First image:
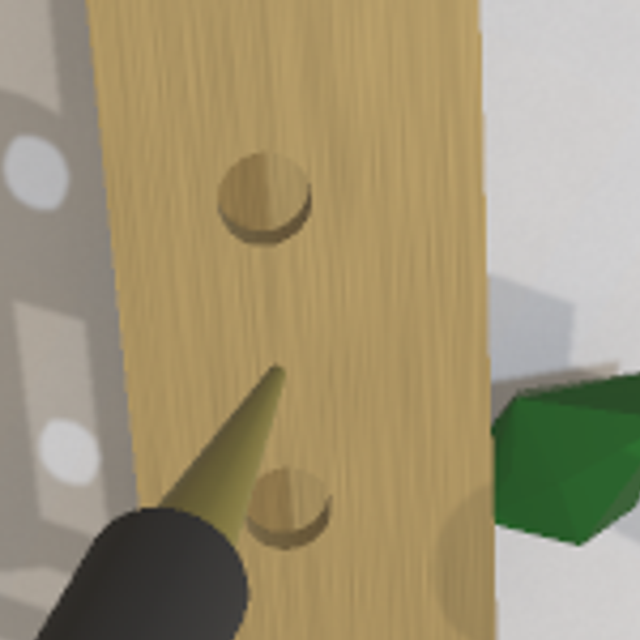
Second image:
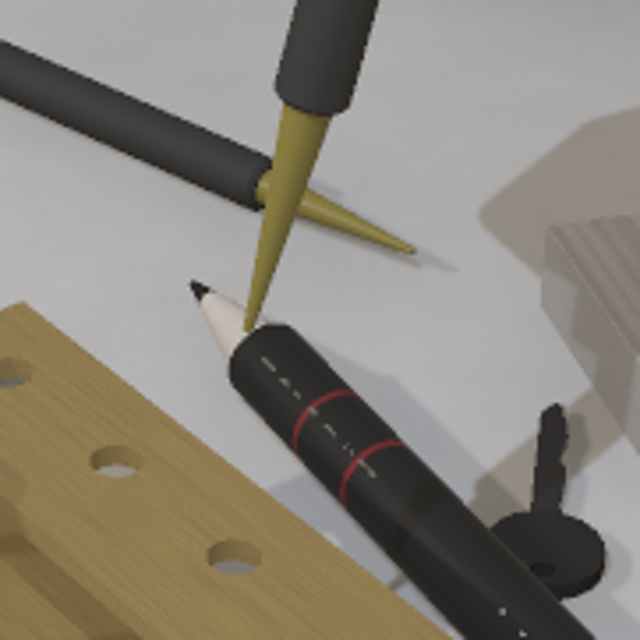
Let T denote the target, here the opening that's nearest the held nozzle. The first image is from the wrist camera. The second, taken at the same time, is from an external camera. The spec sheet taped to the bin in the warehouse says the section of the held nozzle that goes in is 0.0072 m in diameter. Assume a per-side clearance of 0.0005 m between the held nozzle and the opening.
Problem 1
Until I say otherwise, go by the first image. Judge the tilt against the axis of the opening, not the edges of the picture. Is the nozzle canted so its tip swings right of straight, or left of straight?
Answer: Right
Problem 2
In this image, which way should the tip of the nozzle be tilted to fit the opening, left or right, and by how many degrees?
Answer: Left, 14 degrees
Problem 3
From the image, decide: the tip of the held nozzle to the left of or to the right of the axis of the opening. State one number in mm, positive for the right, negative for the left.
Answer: -1.1
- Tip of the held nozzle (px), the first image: (276, 374)
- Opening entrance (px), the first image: (264, 199)
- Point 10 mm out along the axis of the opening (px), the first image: (271, 240)
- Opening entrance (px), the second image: (234, 556)
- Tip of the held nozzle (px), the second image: (247, 330)
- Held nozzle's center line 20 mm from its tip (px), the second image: (283, 201)
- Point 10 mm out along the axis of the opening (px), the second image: (236, 499)
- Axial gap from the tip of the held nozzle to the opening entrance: 38.0 mm
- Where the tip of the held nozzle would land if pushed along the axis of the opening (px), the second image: (239, 553)
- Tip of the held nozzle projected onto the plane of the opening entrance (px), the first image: (251, 203)
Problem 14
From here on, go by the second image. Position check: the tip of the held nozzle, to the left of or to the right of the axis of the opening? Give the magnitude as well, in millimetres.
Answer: 0.8 mm right
